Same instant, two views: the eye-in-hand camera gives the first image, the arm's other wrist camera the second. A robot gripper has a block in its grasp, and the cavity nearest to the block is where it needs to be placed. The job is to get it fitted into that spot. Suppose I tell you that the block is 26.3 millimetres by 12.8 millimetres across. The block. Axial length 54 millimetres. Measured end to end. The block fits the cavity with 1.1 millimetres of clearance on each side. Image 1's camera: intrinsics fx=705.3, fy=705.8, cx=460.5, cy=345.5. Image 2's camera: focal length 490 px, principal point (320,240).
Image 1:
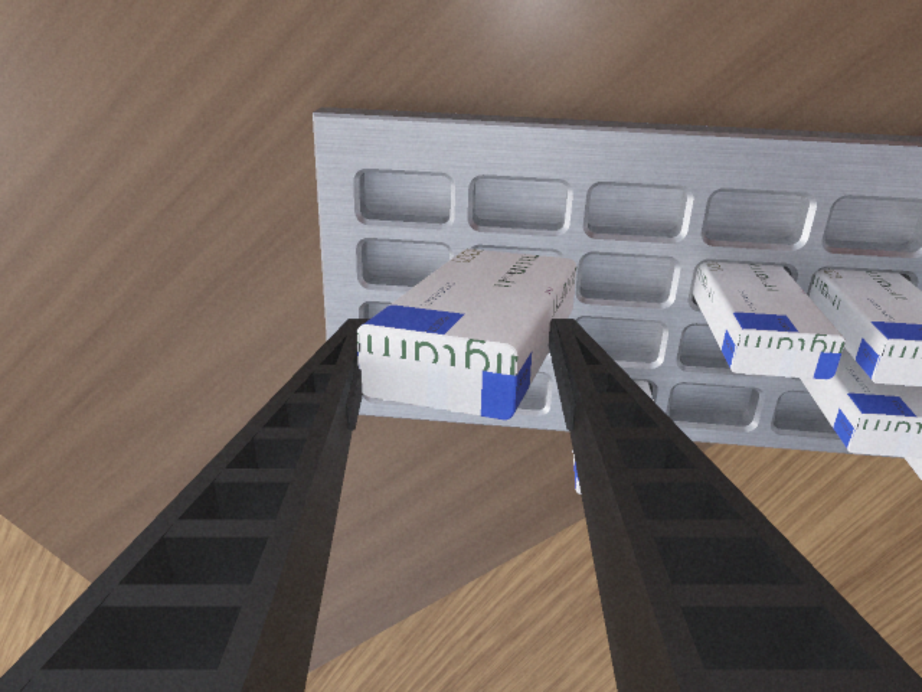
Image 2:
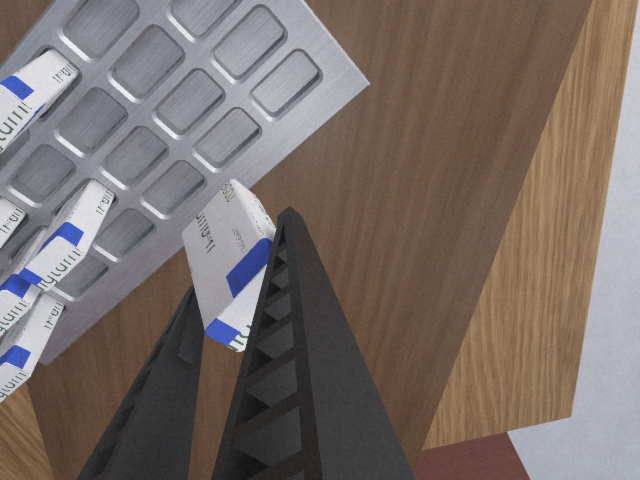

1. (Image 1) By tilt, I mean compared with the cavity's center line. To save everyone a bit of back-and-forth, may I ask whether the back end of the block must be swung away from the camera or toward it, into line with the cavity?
Away
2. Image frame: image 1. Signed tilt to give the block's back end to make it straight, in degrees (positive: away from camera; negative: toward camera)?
+5.1°
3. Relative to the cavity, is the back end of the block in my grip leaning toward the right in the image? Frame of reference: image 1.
No
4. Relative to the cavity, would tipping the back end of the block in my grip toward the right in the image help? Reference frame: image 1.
Yes
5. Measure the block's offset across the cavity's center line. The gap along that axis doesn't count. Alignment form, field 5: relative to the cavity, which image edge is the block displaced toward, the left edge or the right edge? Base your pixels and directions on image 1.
Right edge
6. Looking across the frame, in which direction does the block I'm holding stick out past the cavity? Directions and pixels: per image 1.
To the right.
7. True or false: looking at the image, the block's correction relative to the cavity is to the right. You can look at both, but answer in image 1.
False
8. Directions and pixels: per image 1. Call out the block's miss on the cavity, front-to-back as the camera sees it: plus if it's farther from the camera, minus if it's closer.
-1.1 mm
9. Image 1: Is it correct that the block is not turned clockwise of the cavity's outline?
Yes
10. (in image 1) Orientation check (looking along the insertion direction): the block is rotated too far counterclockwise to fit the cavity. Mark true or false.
True
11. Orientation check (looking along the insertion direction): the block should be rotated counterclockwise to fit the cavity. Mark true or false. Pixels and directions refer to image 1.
False
